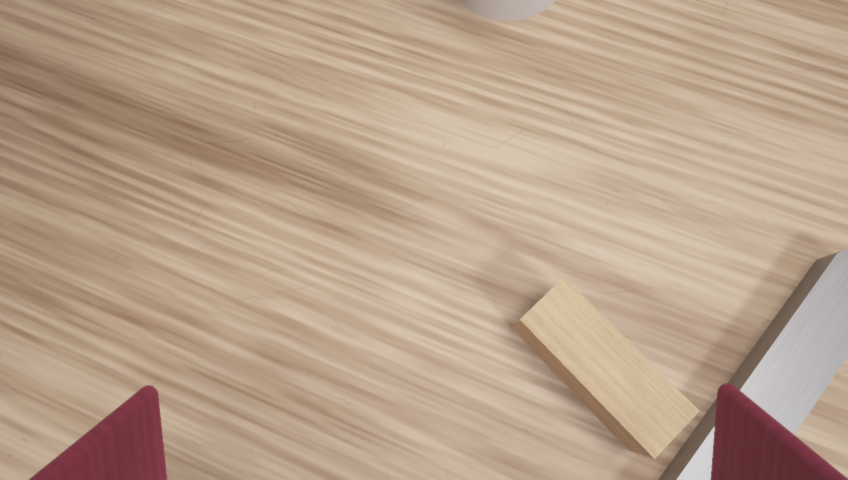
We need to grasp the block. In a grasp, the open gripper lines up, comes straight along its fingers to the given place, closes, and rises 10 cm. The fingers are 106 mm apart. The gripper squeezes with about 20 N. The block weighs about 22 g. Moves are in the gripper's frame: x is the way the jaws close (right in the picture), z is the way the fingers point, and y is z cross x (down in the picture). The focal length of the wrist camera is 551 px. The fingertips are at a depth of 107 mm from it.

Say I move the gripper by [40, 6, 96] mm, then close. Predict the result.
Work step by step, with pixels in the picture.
Open fingertips: [402, 317] and [695, 315]
Their height above the table: 18 mm
Way in: clear.
The fingers overlap it by 15 mm from their tips.
Width at the pads: 38 mm
Once gripped, the pads press on it about 5° from head-on.
Weight: about 22 g
Center of mass: [596, 365]
The pads can hold that.
Answer: It's held firmly, and lifts cleanly.
